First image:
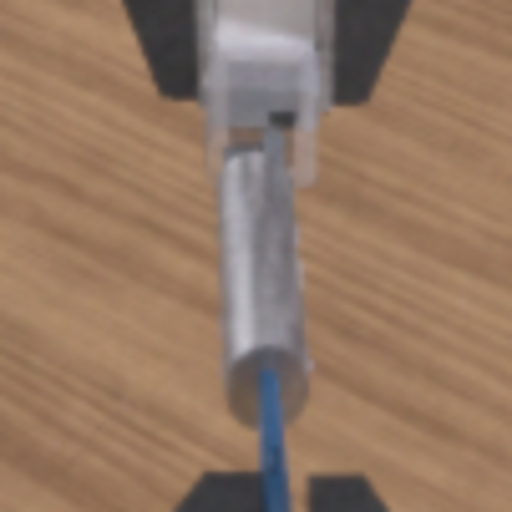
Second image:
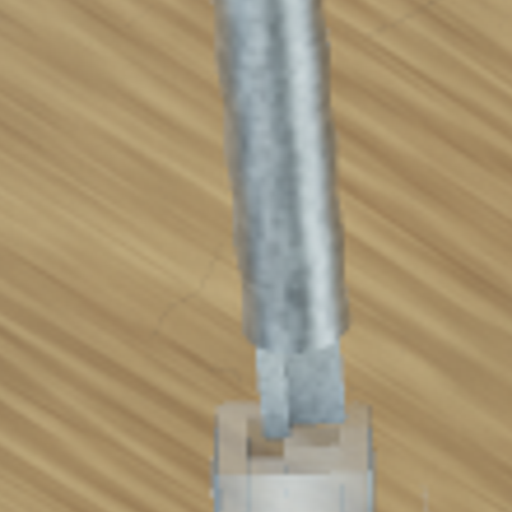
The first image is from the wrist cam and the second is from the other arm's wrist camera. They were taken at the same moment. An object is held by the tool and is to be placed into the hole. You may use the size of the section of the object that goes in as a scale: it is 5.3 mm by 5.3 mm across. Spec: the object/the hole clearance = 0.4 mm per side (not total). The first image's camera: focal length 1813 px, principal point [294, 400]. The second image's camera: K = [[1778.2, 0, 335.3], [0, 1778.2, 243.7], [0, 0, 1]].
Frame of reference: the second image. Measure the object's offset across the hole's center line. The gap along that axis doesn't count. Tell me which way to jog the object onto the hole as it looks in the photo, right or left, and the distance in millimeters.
Left, 0.8 millimeters
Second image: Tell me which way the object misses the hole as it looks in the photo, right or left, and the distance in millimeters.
Right, 0.8 millimeters
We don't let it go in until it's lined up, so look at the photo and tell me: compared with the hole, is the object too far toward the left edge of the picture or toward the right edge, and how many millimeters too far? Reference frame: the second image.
Toward the right edge, 0.8 mm
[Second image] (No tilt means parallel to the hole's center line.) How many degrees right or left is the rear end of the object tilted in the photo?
4° left.
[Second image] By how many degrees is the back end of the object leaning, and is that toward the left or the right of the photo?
4°, toward the left.
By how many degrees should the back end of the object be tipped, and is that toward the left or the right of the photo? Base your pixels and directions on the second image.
4°, toward the right.
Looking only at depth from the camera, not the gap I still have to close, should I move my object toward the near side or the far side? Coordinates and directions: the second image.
Toward the near side.
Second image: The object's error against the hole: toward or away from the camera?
Away
